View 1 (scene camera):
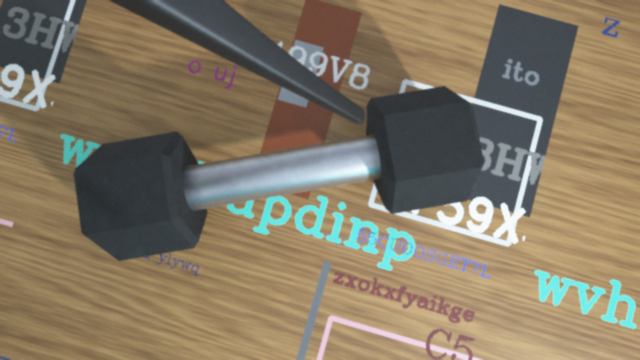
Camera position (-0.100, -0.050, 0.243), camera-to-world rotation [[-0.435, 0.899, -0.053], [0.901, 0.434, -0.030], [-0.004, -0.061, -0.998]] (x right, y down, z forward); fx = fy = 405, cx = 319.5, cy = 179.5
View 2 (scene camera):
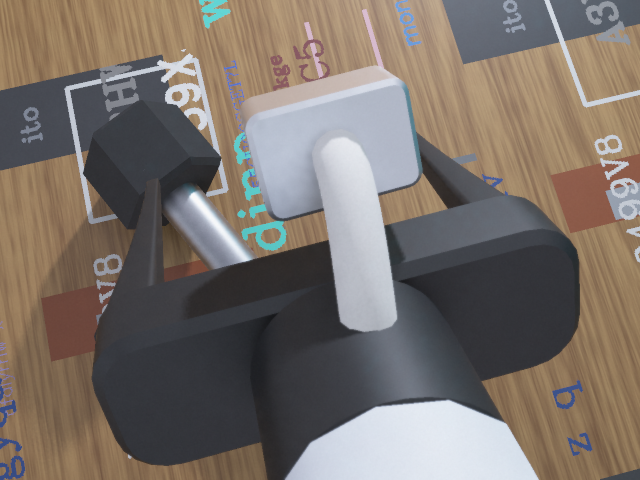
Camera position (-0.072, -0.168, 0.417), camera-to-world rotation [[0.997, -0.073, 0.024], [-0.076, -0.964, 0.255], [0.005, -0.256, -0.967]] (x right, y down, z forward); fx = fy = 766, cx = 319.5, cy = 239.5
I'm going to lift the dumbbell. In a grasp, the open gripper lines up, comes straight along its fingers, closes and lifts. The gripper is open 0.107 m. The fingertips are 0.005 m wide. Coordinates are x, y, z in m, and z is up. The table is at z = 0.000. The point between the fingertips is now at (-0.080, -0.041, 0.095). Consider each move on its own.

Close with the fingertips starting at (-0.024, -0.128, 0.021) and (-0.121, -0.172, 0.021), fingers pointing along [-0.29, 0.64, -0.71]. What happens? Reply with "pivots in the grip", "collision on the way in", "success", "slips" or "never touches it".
pivots in the grip

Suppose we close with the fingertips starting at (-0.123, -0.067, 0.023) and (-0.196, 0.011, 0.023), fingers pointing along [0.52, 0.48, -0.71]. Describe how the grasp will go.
A finger hits the dumbbell on the way in.
